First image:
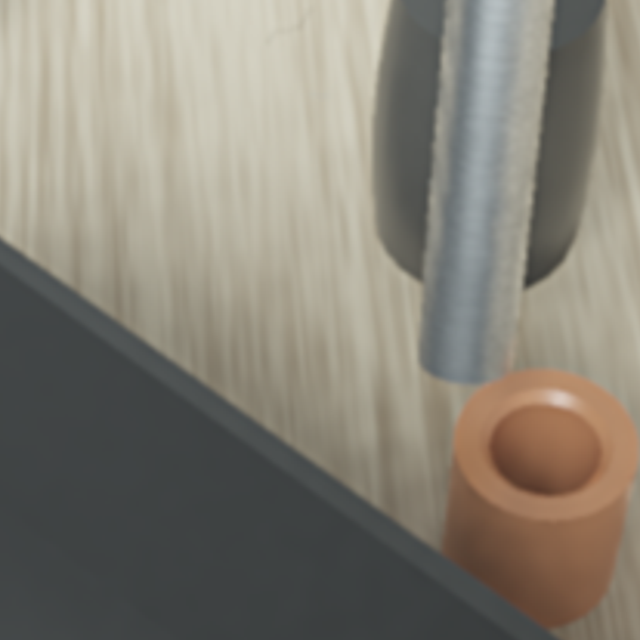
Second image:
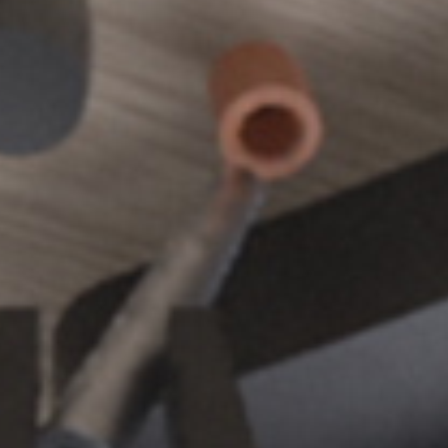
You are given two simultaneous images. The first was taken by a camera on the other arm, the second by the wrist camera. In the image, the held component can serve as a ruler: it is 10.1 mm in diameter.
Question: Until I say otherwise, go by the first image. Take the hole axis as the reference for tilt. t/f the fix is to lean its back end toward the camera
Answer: true

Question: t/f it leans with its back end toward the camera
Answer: false

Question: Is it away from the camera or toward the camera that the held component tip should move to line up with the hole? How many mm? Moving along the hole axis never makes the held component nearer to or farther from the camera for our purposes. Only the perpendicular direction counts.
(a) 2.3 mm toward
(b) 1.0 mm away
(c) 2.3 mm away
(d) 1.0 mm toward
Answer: a

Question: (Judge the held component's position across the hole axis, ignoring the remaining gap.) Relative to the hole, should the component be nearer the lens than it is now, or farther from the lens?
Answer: Nearer

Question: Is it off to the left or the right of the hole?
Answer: left

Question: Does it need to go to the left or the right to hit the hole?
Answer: right
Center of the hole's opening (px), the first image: [546, 443]
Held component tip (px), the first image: [465, 359]
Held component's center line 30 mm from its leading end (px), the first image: [490, 95]
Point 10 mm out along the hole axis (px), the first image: [555, 386]
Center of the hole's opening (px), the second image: [269, 133]
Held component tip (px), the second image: [235, 189]
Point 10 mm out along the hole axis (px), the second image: [278, 159]
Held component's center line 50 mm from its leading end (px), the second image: [171, 300]
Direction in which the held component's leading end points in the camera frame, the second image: [0.32, -0.22, 0.92]
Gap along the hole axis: 9.4 mm
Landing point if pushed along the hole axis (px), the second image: [229, 164]
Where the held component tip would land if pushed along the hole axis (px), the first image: [458, 413]

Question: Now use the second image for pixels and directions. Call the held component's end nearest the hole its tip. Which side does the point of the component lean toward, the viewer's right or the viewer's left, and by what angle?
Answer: The viewer's right, 14°

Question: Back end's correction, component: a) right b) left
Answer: a

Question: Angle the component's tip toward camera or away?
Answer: toward

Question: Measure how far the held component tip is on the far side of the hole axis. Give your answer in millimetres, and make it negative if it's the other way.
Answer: 4.1

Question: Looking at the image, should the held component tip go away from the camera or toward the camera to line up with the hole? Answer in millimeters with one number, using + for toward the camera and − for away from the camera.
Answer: 4.1
